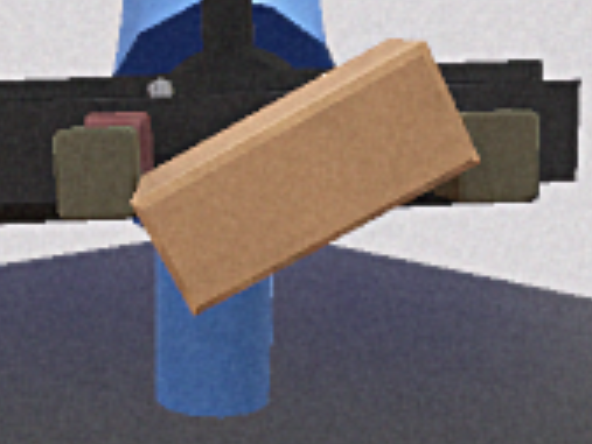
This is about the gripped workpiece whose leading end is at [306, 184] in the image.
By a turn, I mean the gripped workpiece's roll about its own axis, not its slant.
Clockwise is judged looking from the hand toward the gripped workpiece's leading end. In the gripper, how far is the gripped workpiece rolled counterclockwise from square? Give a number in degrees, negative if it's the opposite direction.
-26
